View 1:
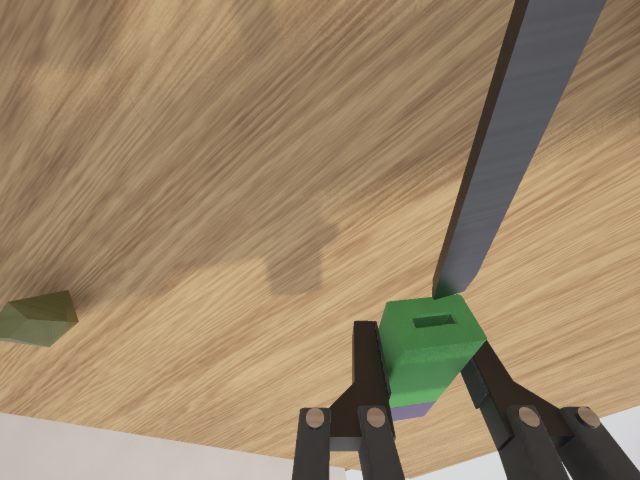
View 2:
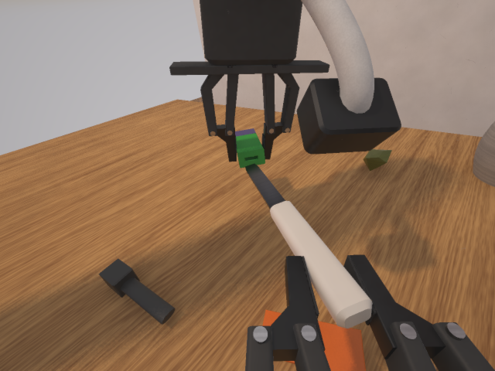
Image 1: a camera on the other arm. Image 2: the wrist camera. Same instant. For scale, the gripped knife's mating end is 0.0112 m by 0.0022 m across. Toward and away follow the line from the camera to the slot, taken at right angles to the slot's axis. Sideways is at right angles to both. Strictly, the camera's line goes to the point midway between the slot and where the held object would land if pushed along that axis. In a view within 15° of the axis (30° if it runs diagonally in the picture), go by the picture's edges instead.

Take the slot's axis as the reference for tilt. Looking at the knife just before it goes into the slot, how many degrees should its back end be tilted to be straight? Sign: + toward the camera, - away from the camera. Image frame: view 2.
-2°

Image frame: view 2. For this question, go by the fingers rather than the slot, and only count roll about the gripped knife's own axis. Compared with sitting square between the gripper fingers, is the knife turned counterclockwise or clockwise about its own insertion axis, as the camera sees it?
Counterclockwise

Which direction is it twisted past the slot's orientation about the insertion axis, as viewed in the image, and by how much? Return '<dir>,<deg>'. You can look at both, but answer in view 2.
counterclockwise,6

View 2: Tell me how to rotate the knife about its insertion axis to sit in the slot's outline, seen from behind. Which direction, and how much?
Clockwise, 6 degrees

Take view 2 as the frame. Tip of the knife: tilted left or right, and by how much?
Left by 8°

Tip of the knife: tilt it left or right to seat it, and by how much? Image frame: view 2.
Right by 8°

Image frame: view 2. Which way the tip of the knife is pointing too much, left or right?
It points too much to the left.

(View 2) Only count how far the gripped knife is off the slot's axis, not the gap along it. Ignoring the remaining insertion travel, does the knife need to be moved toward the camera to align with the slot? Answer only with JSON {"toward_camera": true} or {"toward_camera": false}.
{"toward_camera": true}

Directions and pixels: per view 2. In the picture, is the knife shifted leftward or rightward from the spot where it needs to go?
It's shifted leftward.

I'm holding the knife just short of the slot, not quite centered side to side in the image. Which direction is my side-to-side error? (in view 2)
Leftward.
